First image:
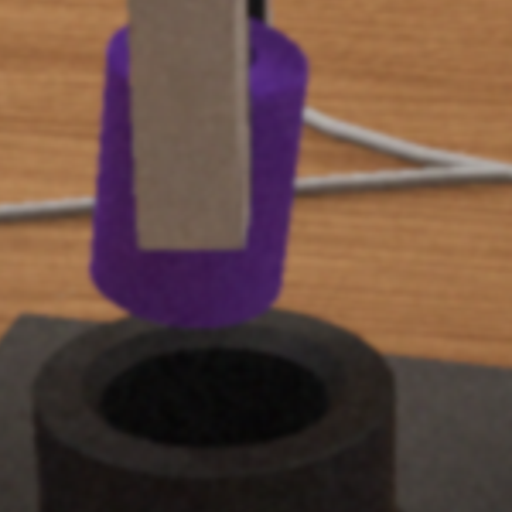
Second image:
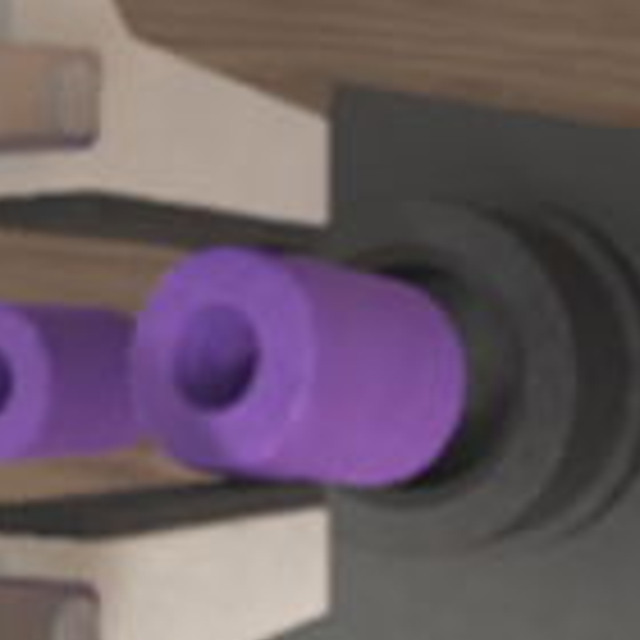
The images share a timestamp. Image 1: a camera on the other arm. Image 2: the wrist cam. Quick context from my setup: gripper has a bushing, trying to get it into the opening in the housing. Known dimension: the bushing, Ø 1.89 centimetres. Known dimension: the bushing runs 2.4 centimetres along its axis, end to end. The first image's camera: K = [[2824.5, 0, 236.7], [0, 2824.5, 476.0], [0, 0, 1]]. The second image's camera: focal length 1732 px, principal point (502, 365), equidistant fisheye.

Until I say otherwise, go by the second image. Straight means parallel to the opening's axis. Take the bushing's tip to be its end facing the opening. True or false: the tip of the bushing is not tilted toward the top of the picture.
True
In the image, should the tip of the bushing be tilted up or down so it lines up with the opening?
up
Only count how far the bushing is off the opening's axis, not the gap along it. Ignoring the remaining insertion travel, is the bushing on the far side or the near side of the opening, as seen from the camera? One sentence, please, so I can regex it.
It is on the near side.
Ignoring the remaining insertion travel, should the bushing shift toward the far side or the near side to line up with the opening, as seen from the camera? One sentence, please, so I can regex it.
It should shift toward the far side.
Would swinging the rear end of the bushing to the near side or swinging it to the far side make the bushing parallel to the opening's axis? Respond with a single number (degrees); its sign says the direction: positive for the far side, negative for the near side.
-7
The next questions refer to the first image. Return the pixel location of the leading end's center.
(185, 275)
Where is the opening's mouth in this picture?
(214, 382)
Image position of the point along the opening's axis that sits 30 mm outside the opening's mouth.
(207, 99)
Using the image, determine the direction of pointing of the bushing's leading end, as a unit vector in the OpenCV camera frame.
[-0.10, 0.81, 0.58]
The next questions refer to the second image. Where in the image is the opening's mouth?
(401, 376)
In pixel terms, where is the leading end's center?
(374, 382)
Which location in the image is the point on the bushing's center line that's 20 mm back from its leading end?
(244, 362)
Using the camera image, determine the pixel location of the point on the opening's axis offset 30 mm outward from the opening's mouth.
(251, 378)
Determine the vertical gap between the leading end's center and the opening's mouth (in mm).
12 mm
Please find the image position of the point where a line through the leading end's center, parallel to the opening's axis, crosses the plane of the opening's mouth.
(424, 381)
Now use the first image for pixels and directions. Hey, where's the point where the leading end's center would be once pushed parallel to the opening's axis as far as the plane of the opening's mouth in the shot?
(188, 380)
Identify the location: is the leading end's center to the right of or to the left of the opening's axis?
left
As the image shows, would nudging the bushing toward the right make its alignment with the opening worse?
No
